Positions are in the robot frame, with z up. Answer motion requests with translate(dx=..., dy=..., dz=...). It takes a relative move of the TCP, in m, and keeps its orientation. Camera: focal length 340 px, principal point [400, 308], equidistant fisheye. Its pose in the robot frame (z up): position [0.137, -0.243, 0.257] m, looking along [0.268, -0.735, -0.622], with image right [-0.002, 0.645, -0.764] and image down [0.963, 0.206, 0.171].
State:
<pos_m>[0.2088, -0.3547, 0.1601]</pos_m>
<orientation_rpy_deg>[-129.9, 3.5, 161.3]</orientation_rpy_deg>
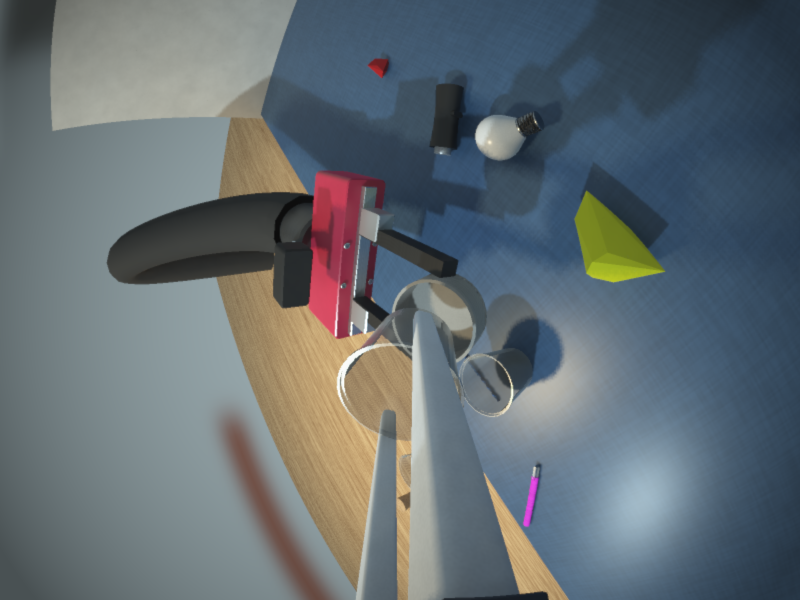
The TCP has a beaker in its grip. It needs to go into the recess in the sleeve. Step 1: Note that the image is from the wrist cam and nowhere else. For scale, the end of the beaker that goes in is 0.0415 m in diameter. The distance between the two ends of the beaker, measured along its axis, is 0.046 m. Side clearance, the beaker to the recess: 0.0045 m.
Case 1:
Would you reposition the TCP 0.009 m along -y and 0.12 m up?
translate(dx=0.0000, dy=-0.0090, dz=0.1200)

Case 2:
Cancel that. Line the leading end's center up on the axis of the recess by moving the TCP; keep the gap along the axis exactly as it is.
translate(dx=-0.0035, dy=0.0012, dz=-0.0002)
